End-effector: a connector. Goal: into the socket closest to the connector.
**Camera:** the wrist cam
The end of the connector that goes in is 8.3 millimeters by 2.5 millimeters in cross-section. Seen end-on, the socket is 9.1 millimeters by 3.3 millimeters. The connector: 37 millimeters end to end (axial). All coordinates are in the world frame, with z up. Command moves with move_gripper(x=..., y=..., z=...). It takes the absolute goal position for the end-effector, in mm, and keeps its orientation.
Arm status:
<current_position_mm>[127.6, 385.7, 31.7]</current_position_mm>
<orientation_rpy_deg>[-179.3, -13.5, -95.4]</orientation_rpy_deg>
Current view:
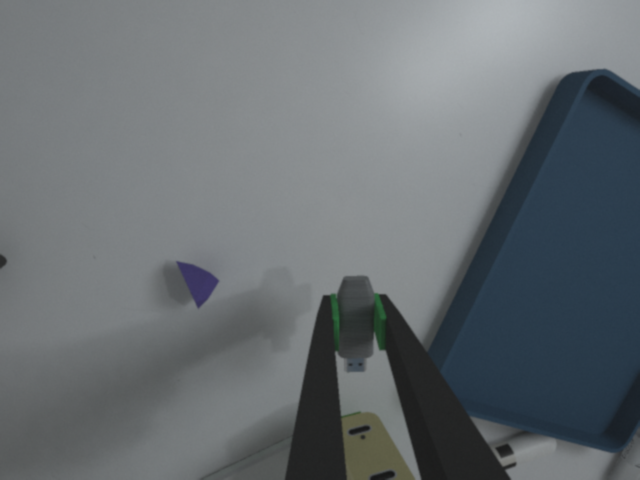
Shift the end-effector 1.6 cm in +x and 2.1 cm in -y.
move_gripper(x=143.6, y=364.7, z=31.7)
